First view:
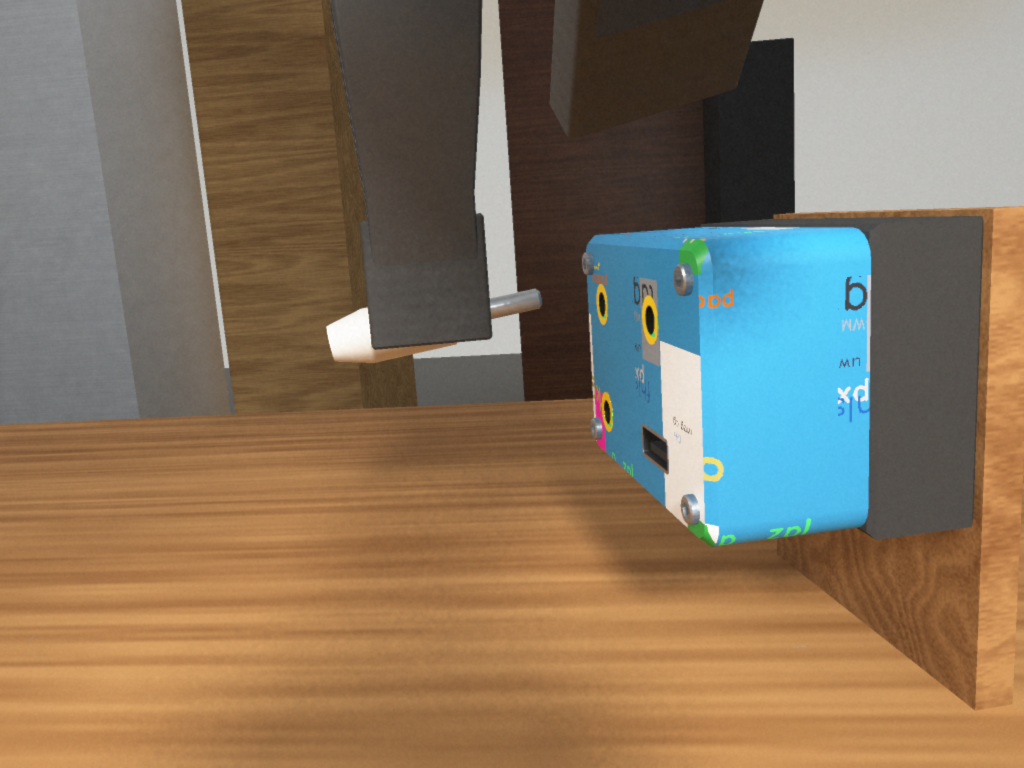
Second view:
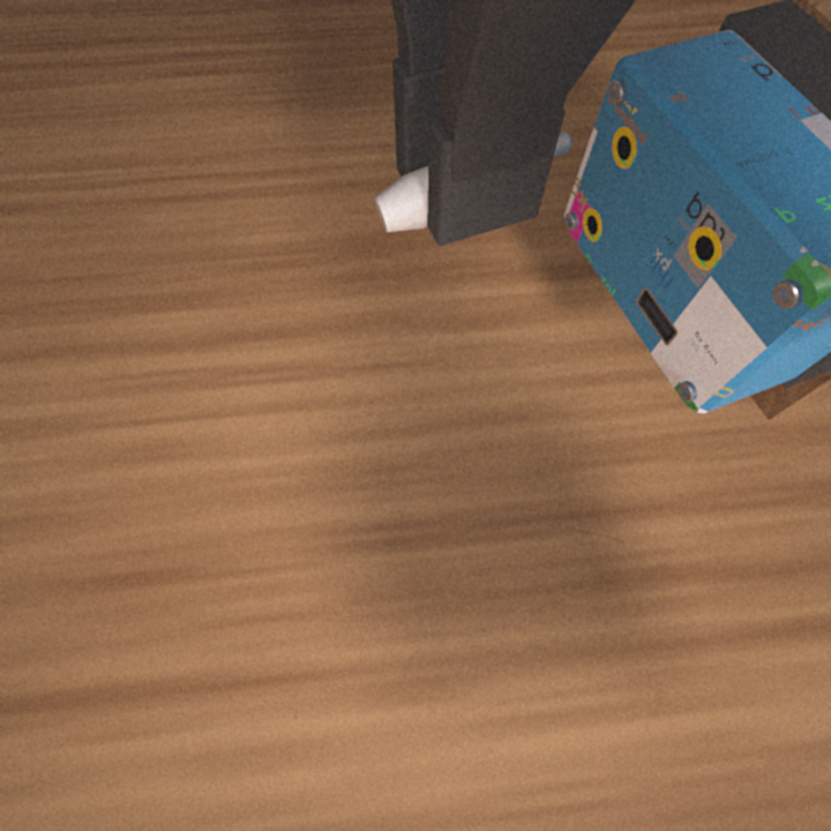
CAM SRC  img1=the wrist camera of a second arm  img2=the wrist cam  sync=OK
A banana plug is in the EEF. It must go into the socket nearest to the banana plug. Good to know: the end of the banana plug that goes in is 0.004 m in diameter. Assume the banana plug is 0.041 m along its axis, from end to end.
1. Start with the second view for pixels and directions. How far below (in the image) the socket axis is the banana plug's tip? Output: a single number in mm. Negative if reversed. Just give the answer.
-4.2

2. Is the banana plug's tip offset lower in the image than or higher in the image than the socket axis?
higher

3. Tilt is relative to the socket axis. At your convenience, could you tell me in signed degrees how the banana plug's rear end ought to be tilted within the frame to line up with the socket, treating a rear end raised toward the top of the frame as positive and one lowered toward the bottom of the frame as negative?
+5°

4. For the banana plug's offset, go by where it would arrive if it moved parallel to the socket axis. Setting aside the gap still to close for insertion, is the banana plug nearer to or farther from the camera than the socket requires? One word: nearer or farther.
farther

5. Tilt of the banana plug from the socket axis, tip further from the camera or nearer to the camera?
nearer

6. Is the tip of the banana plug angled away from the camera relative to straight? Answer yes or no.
no
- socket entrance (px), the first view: (602, 304)
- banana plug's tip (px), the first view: (540, 297)
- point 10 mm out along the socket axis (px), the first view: (551, 308)
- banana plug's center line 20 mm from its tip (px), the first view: (440, 319)
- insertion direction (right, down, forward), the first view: [0.98, -0.10, 0.15]
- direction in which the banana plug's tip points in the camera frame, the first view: [0.97, -0.22, 0.12]
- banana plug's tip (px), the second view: (568, 140)
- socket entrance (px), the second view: (624, 147)
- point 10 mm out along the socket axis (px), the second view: (581, 160)
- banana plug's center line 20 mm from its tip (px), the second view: (478, 176)
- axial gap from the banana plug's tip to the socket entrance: 11.3 mm
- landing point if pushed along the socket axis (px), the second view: (616, 127)
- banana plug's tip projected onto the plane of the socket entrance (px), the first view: (596, 293)

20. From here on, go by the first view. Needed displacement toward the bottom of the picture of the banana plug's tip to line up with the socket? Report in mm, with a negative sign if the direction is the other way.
2.3

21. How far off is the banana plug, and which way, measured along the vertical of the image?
2.3 mm toward the top

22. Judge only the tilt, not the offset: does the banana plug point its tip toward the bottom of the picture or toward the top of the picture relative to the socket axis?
up
